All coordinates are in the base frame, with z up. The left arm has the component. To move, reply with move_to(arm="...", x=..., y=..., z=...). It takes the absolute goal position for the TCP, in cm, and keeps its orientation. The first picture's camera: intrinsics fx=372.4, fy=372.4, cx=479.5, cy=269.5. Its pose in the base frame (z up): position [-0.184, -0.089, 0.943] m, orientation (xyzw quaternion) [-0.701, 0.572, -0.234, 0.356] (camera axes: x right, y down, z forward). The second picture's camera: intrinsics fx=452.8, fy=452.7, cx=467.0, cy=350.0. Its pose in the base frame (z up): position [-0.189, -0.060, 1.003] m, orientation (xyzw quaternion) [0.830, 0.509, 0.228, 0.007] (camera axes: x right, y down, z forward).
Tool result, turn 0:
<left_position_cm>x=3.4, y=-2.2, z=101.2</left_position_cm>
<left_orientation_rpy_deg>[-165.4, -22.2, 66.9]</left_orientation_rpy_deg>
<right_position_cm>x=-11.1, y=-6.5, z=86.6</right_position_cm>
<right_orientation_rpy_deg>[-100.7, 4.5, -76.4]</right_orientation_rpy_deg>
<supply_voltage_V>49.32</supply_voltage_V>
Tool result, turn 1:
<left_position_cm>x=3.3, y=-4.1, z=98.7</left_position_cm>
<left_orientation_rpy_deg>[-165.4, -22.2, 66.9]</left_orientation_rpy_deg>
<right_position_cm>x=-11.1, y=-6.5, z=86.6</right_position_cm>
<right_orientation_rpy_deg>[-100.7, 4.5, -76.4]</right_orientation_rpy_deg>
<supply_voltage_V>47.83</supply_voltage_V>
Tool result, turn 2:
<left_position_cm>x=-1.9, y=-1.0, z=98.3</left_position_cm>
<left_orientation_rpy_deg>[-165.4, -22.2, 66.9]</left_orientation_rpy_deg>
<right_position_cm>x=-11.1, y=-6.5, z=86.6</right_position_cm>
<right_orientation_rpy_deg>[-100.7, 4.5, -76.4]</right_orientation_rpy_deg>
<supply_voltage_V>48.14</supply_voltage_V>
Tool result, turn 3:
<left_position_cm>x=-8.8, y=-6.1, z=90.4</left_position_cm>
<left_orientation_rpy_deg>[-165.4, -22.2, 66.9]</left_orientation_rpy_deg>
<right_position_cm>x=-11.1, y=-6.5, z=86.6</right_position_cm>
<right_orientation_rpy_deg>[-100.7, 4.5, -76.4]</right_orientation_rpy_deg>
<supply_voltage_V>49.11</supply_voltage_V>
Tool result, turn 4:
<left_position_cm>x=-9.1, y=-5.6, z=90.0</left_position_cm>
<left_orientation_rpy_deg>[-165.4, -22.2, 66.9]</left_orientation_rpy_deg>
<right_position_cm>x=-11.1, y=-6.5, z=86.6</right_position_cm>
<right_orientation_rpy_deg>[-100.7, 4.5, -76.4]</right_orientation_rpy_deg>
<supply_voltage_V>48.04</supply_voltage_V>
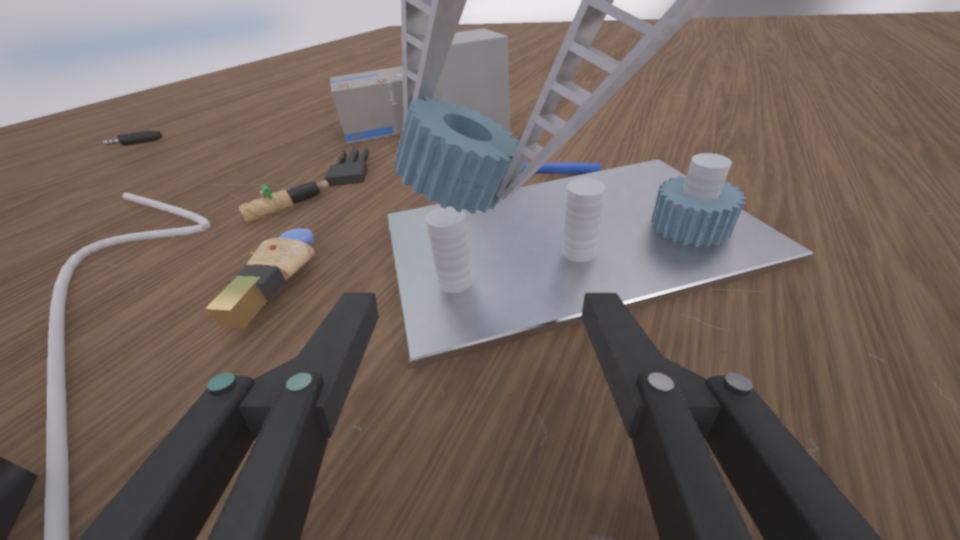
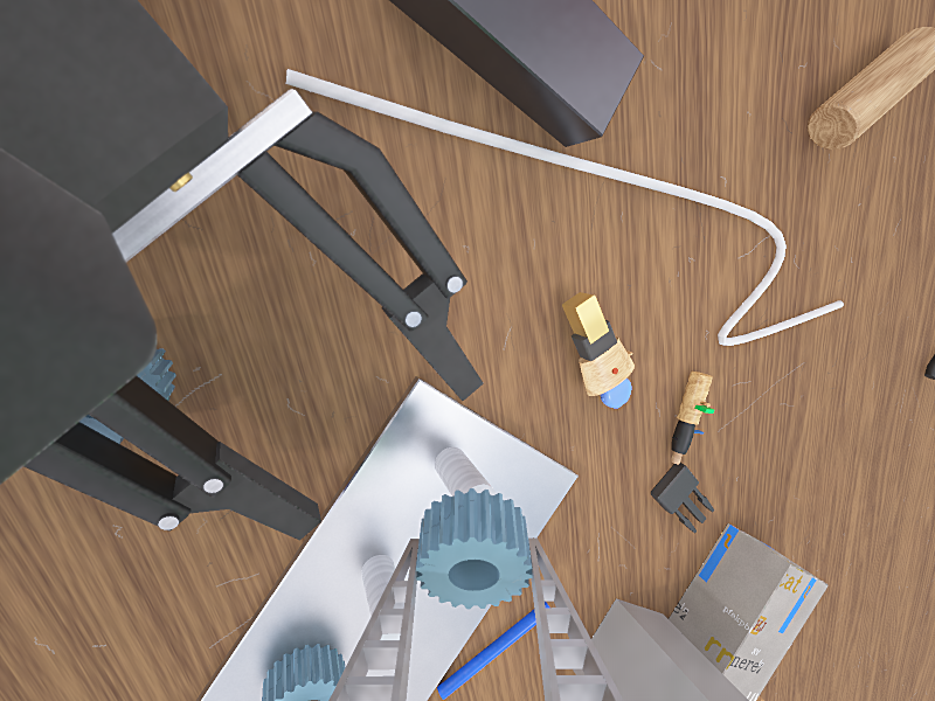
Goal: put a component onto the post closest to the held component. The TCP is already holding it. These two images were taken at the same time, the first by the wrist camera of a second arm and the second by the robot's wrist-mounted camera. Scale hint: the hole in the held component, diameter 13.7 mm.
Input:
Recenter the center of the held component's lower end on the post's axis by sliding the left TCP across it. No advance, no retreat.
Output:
move_to(arm="left", x=-8.2, y=-4.9, z=90.0)

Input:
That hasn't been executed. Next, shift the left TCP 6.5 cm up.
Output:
move_to(arm="left", x=-9.1, y=-5.6, z=96.5)

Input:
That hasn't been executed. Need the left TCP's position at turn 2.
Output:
x=-1.9, y=-1.0, z=98.3
